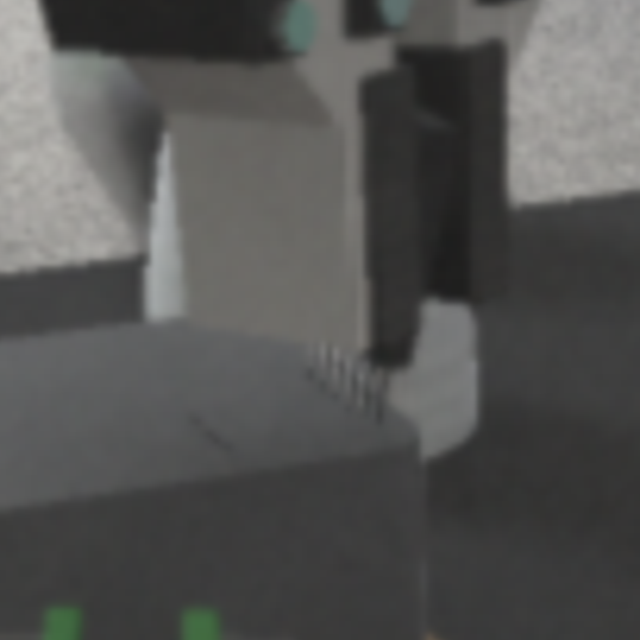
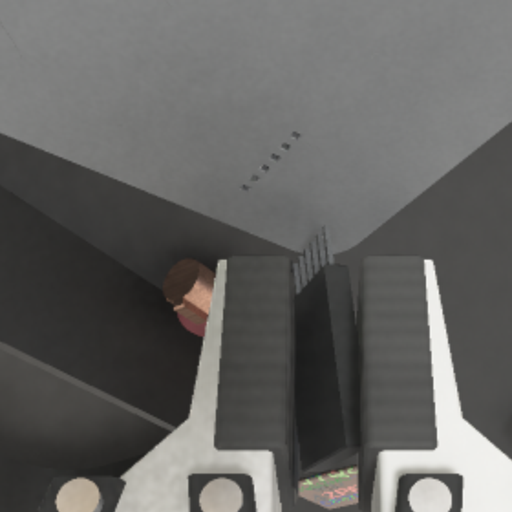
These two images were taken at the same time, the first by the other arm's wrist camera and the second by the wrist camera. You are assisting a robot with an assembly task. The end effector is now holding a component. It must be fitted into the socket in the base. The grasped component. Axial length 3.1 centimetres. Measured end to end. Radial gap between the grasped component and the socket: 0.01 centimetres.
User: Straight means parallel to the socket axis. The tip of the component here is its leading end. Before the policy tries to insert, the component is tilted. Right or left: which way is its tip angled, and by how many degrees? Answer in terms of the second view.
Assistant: Left, 7 degrees
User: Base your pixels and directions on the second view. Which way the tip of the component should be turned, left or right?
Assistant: It should be turned to the right.
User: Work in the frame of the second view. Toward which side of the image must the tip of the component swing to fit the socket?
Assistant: Right
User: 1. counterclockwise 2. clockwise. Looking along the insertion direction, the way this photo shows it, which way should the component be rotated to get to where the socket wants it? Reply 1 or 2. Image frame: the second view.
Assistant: 2
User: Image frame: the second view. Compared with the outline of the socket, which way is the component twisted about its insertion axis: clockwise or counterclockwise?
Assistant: It's twisted counterclockwise.
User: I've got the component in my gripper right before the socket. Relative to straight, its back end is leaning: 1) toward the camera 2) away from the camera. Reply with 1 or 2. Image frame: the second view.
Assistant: 2
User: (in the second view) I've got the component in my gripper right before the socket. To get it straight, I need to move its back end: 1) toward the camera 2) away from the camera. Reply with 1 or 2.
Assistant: 1
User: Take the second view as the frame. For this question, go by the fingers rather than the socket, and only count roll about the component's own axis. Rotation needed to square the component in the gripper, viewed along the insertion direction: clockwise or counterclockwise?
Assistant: Counterclockwise
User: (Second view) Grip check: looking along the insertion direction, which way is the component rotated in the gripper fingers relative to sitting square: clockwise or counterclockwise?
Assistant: Clockwise
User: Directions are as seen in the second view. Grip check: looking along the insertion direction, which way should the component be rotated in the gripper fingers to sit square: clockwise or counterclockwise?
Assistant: Counterclockwise
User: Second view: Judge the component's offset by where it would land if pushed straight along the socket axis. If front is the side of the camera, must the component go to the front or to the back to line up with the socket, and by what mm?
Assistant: To the front, 13 mm.
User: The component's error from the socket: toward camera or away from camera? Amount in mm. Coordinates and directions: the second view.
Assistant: Away from camera, 13 mm.
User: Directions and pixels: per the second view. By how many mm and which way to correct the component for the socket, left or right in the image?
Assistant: 6 mm left
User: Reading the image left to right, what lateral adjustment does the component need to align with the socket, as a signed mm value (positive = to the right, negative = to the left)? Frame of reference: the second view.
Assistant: -6 mm
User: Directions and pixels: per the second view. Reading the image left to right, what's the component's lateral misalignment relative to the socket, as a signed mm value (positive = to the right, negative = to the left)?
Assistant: +6 mm
